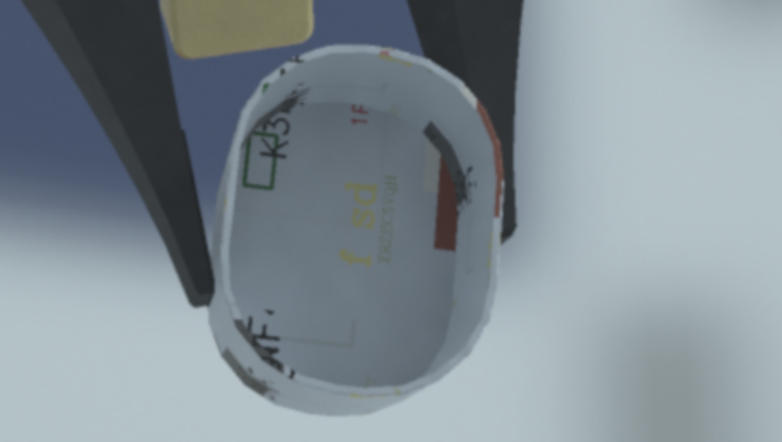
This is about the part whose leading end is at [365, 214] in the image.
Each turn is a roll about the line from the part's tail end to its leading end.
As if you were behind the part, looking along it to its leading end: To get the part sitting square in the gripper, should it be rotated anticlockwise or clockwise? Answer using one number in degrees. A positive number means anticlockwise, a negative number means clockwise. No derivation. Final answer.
-18
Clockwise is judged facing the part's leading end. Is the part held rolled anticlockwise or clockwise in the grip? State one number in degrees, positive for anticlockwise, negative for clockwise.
-18
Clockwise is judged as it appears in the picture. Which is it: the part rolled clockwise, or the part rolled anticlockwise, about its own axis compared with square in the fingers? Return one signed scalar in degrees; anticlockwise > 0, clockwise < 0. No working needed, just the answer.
-18
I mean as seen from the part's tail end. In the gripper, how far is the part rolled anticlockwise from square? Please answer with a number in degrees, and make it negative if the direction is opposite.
18
